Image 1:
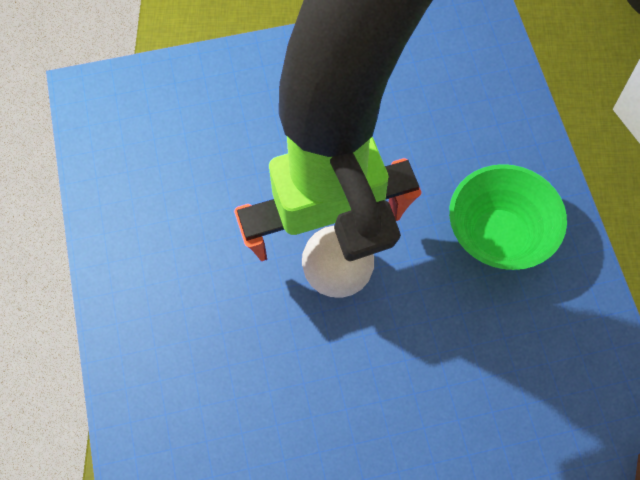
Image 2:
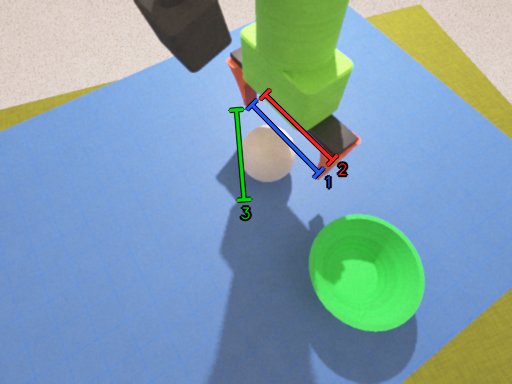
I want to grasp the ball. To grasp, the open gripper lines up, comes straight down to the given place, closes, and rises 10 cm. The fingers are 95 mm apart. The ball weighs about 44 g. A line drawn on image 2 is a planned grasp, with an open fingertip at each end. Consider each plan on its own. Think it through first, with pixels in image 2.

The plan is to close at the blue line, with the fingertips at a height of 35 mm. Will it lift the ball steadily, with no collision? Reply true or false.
Open fingertips: (251, 104) and (318, 172)
Way in: clear.
The fingers overlap it by 13 mm from their tips.
They meet a corner or a slope.
That's too steep for friction to hold.
Answer: false

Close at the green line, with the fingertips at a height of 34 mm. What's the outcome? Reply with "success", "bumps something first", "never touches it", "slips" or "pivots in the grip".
Open fingertips: (236, 109) and (244, 199)
Way in: clear.
The fingers overlap it by 10 mm from their tips.
They meet a corner or a slope.
That's too steep for friction to hold.
Answer: slips
